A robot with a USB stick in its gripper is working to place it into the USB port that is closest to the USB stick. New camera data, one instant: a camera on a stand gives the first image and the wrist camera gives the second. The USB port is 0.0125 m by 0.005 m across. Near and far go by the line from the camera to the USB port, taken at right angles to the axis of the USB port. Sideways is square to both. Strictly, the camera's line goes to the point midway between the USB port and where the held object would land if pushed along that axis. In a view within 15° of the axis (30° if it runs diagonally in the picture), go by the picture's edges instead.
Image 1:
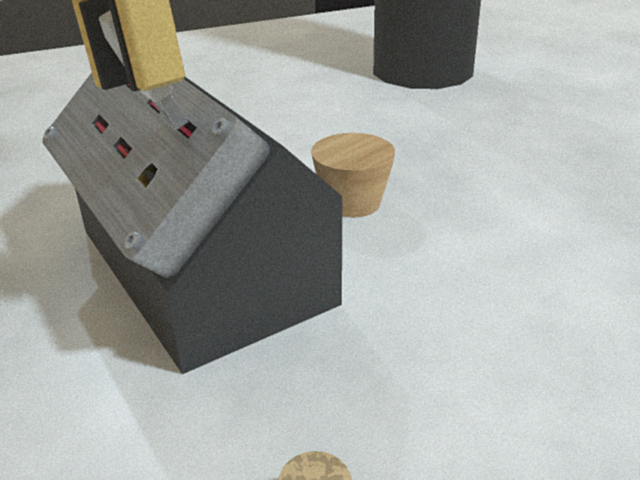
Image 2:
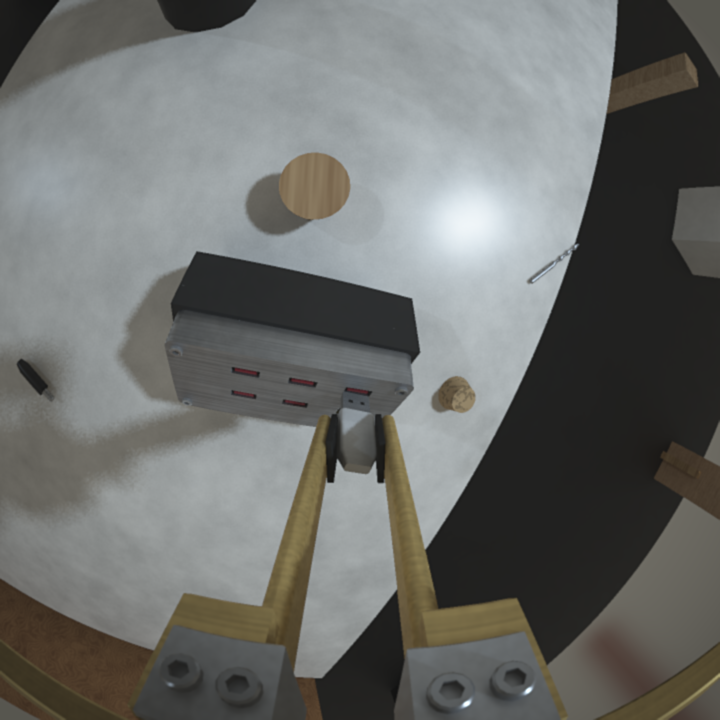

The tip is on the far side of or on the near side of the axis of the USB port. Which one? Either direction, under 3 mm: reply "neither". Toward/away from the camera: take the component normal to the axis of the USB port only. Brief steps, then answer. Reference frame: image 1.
Image 1: tip at [176, 121], USB port at [185, 127]
Image 2: tip at [354, 397], USB port at [358, 391]
Let g be the gap along the axis, d the offset away from image 1's camera, and s the offset downward in image 1
s ≈ 0.1 mm
In image 1 it looks 3.4 mm out along the axis: 0.86 g + 0.51 d = 3.4
In image 2 it looks -1.5 mm across the axis (right is positive): -0.96 d - 0.29 s = -1.5
Solving: g = 3.0 mm, d = 1.5 mm
Answer: neither

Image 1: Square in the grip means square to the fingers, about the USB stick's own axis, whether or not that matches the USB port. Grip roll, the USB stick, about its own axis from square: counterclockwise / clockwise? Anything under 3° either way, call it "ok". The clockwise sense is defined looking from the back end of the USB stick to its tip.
clockwise

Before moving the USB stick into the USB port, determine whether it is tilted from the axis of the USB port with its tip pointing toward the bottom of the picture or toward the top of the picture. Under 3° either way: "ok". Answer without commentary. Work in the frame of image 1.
down

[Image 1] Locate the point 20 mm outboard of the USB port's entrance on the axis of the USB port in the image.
[140, 93]

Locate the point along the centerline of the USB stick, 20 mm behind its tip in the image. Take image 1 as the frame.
[144, 71]

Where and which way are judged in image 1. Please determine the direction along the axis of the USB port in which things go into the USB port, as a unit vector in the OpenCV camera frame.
[0.56, 0.41, 0.71]

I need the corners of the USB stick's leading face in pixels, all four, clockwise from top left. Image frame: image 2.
[343, 390], [369, 396], [365, 403], [340, 398]

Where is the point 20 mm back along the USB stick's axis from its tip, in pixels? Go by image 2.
[356, 430]

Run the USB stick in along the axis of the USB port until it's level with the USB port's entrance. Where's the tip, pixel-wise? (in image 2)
[354, 391]

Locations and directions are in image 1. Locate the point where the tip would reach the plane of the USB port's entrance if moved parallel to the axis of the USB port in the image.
[182, 125]

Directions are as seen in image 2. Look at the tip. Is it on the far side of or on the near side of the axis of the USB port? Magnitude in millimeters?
0.3 mm to the near side
